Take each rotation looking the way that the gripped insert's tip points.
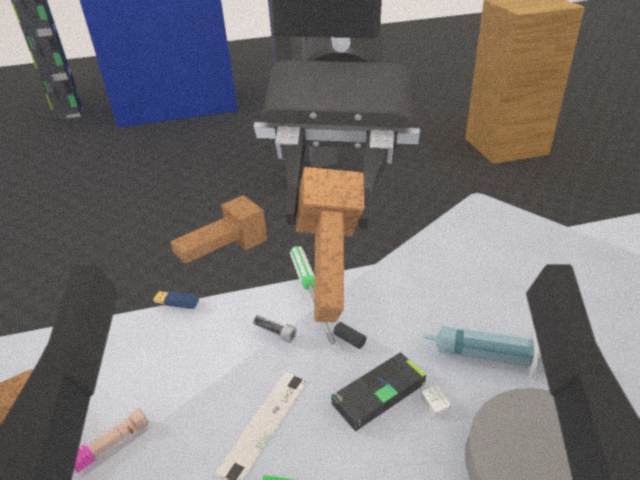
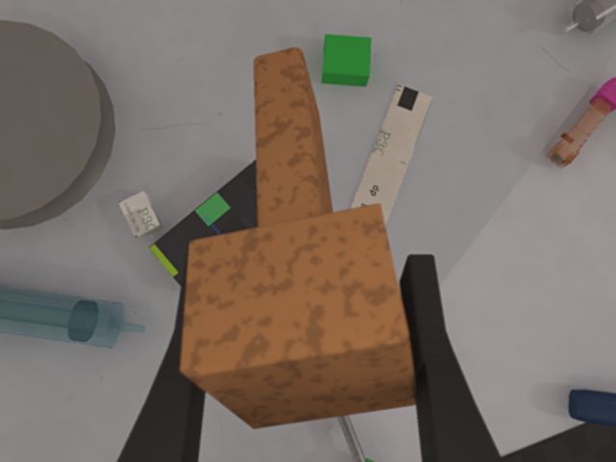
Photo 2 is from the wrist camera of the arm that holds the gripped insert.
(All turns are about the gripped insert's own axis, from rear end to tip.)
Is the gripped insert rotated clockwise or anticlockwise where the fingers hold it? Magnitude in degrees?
Anticlockwise, 12 degrees
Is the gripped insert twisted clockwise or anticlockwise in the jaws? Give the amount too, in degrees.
Anticlockwise, 12 degrees
